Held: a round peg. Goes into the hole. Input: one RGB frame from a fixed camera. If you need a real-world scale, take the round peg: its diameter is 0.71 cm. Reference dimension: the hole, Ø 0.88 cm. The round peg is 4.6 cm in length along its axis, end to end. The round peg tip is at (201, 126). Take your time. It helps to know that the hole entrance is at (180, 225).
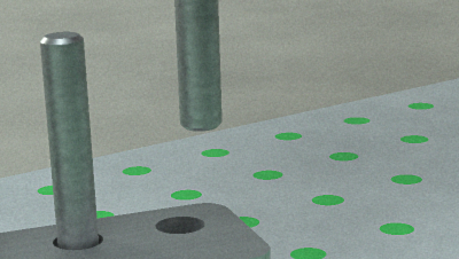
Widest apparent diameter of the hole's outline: 49 px
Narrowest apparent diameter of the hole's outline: 17 px
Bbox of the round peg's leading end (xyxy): [184, 122, 217, 131]
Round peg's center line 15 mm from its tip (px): (197, 38)
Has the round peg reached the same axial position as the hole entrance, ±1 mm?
No
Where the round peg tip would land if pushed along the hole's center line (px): (205, 229)
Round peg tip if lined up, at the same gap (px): (175, 123)
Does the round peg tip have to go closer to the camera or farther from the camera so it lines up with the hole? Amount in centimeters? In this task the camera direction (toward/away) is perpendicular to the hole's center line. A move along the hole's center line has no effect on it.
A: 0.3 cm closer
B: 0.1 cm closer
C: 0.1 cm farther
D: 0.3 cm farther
D
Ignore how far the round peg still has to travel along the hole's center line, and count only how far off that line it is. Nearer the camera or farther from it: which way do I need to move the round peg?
Farther from it.
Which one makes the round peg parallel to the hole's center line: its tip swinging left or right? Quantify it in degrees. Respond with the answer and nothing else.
0.0°
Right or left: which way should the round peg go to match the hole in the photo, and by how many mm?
Left, 4 mm
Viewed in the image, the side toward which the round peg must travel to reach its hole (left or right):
Left
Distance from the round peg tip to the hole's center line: 0.5 cm
